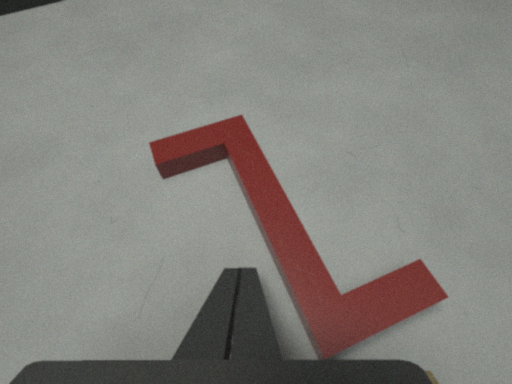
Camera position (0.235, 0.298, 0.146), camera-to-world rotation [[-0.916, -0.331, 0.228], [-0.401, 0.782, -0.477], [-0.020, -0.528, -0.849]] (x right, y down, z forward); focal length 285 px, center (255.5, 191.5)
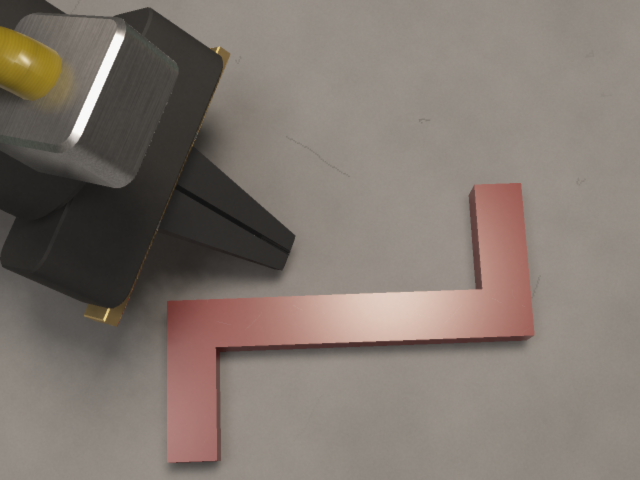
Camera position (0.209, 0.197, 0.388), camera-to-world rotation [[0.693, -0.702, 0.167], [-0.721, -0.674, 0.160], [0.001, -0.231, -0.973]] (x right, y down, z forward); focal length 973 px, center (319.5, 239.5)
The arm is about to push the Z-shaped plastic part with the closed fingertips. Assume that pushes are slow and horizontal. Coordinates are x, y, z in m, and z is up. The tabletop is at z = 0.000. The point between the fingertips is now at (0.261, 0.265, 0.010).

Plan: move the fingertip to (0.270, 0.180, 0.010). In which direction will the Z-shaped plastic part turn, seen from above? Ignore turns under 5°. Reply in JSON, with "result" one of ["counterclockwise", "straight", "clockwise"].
{"result": "clockwise"}
